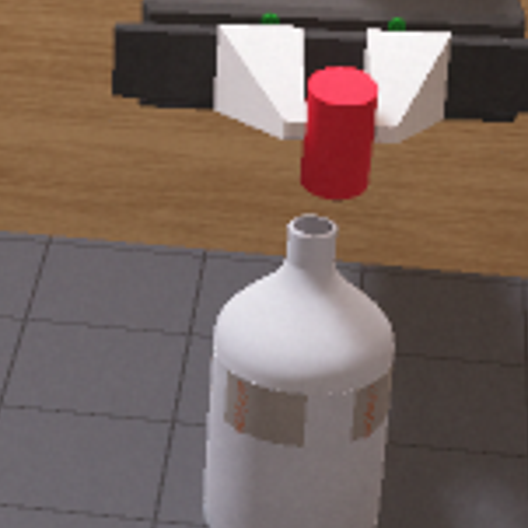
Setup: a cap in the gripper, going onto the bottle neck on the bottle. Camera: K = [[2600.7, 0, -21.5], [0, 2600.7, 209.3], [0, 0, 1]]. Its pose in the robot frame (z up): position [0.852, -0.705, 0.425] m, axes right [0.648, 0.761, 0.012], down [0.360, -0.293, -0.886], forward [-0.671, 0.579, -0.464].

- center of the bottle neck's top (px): (313,226)
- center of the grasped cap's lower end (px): (334,181)
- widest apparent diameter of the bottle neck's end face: 49 px
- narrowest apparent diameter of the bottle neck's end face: 22 px
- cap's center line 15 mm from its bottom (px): (338,133)
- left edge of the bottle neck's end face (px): (288,224)
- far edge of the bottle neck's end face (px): (314,215)
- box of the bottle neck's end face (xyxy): [288, 214, 337, 237]
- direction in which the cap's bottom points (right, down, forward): [0.00, 0.81, 0.59]
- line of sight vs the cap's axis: 55 degrees
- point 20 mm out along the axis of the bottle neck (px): (318,157)
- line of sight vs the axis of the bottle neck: 62 degrees
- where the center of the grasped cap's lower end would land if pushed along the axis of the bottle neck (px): (329,231)
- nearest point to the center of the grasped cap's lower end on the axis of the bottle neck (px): (317,175)

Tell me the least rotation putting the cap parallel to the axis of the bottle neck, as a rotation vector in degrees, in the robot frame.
[-6, -6, 0]

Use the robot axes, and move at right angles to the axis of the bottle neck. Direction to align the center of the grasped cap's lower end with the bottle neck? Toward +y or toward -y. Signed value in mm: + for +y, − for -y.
-1.1

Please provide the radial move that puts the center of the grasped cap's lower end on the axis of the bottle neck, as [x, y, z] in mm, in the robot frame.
[-4.9, -1.1, 0.0]

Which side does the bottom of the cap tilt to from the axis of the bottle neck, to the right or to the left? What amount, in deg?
left, 1 degree

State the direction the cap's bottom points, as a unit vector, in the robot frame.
[-0.10, 0.10, -0.99]
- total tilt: 8 degrees
